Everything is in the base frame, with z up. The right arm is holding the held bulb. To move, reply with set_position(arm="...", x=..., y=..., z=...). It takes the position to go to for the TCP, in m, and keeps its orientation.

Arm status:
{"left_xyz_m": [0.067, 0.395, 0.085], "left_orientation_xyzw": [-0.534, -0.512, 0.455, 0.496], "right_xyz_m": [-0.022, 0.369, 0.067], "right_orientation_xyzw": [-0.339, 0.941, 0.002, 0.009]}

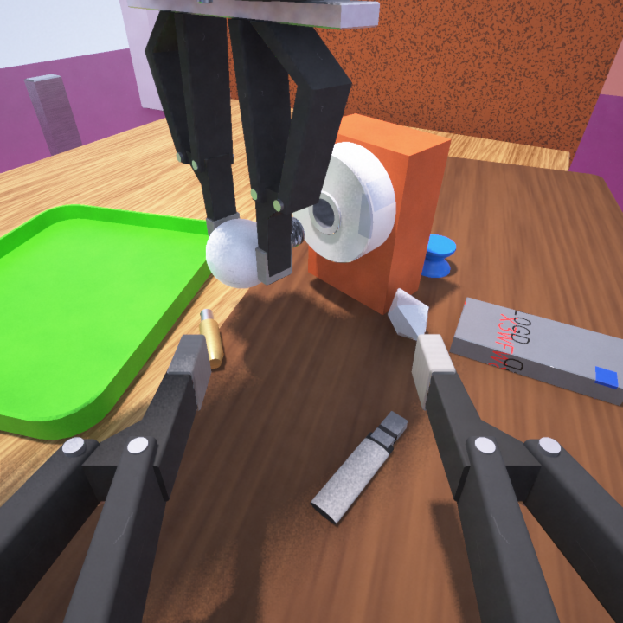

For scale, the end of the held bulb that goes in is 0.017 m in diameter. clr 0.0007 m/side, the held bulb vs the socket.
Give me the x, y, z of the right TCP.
[-0.022, 0.369, 0.067]
